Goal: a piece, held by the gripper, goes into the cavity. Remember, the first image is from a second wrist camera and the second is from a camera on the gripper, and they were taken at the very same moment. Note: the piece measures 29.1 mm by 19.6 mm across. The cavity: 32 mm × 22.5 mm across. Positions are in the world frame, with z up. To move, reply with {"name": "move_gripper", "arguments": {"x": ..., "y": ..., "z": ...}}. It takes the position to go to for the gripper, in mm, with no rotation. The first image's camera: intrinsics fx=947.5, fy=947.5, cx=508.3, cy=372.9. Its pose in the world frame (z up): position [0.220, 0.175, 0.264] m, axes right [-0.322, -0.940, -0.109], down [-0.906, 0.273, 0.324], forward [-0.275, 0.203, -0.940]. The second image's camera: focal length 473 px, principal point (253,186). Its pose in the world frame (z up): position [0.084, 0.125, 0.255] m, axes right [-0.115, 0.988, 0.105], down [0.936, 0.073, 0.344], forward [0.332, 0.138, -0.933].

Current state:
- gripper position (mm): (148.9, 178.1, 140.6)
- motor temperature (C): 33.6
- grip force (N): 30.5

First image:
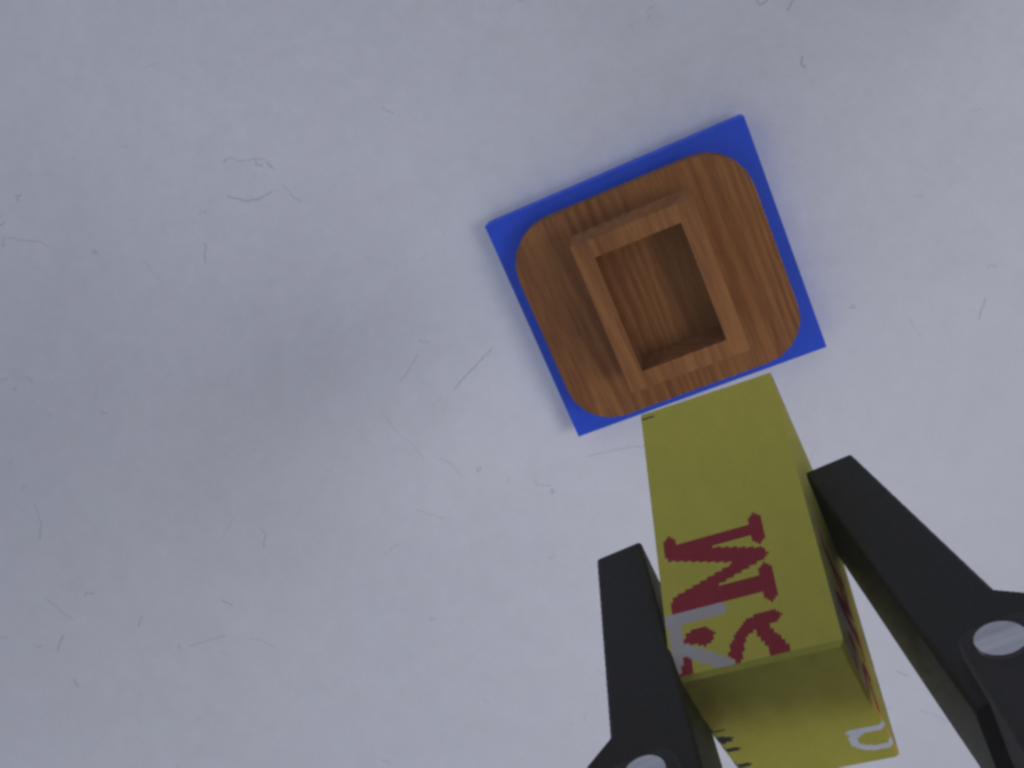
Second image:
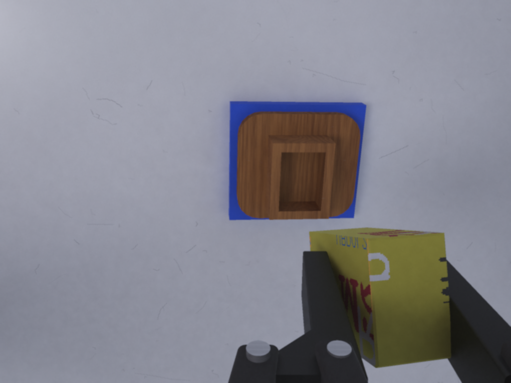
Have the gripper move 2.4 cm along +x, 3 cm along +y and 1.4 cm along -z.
{"name": "move_gripper", "arguments": {"x": 172.9, "y": 208.1, "z": 126.6}}
